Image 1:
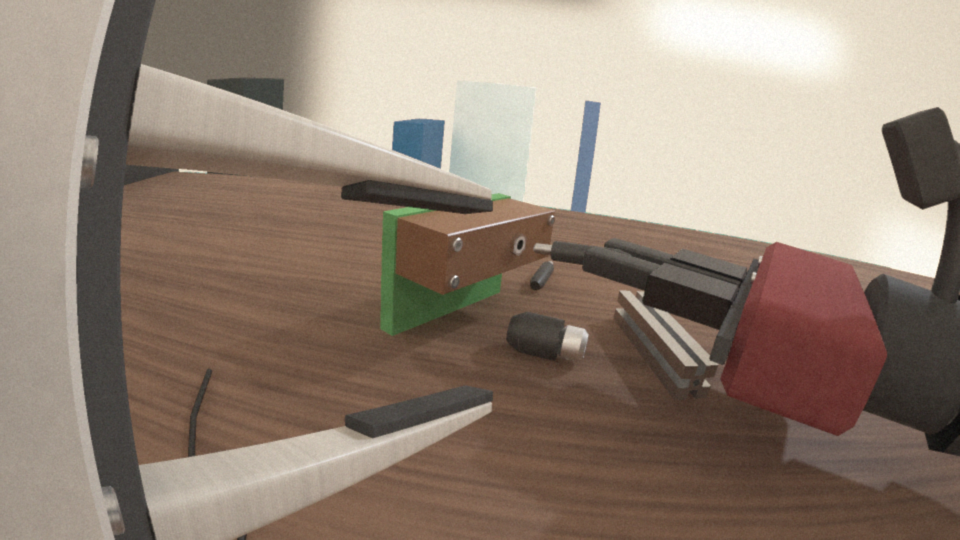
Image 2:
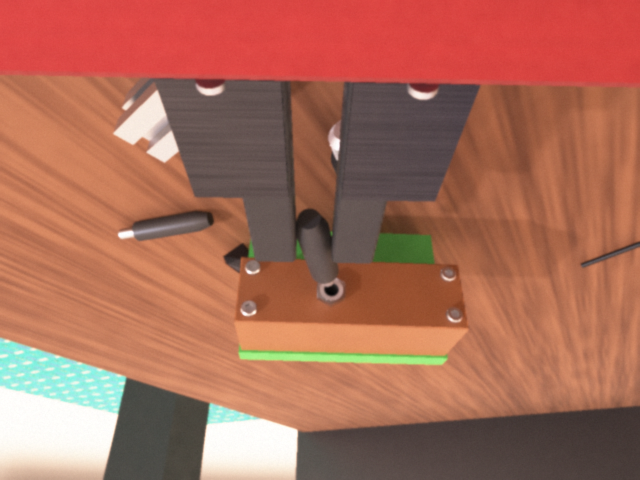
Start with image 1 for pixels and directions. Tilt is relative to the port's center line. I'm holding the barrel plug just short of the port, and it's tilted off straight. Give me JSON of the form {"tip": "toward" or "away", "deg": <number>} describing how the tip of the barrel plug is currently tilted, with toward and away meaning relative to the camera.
{"tip": "toward", "deg": 7.3}
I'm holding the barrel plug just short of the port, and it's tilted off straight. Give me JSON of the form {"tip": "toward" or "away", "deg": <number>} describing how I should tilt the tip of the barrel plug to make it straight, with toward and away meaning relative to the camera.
{"tip": "away", "deg": 7.3}
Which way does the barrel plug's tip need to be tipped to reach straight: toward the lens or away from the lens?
Away from the lens, by 7.3°.
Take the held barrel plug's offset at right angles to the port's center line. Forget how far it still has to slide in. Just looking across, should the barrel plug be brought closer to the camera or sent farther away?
closer
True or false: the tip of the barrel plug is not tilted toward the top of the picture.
True
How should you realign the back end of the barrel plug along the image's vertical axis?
Tilt it down
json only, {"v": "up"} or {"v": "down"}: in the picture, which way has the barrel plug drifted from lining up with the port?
{"v": "up"}
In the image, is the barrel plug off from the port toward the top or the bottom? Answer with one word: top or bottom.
top
